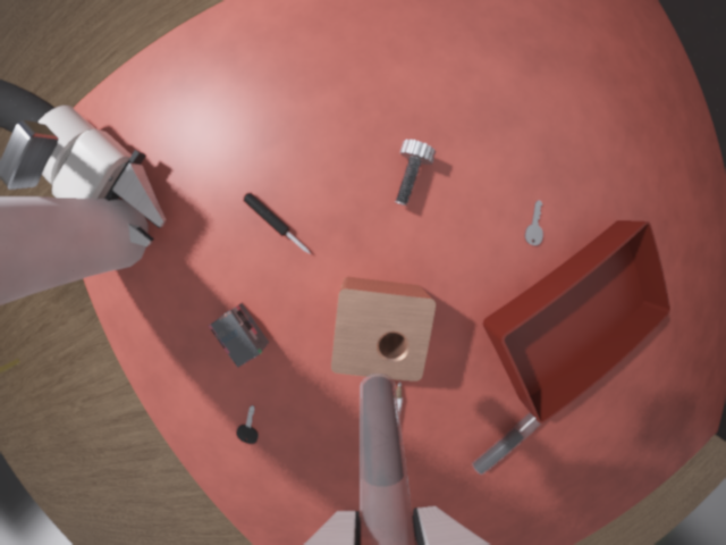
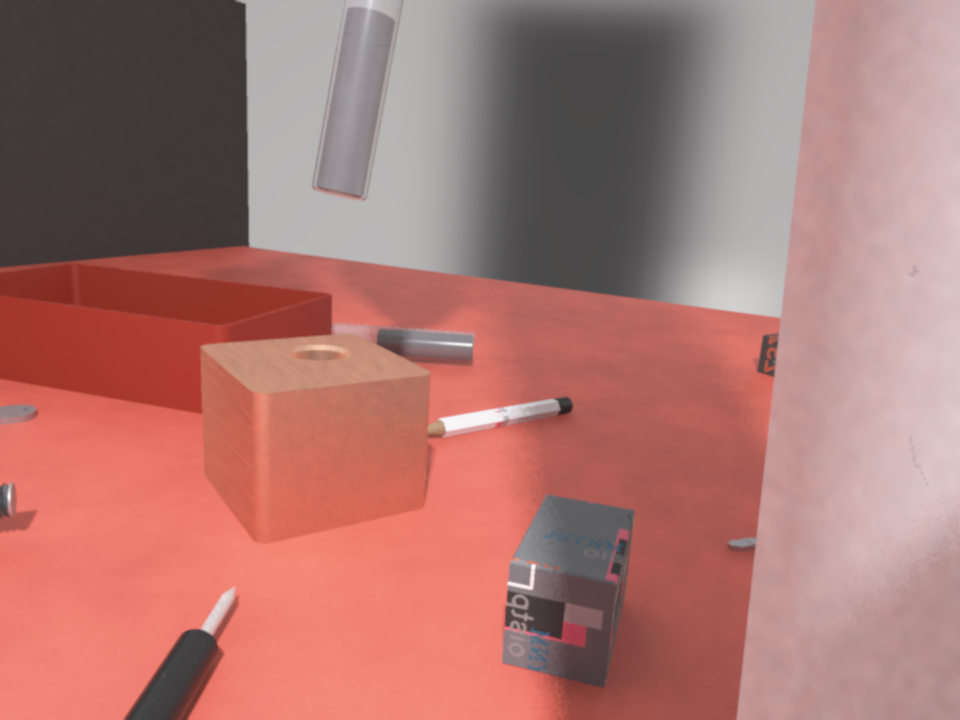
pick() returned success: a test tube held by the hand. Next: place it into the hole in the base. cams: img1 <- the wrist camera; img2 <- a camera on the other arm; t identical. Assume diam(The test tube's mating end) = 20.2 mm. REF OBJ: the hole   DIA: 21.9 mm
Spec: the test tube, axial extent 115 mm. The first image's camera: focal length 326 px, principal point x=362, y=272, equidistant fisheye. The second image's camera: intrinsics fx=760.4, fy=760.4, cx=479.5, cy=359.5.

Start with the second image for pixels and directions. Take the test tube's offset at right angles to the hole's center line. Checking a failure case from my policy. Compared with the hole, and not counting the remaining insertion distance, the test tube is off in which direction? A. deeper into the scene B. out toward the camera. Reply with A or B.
B
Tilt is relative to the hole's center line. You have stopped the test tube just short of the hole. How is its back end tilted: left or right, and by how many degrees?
Right, 9°
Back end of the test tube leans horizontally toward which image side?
Right
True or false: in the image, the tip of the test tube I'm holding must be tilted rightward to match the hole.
True
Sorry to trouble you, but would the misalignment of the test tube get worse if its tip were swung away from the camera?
No
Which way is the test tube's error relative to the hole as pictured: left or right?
Right
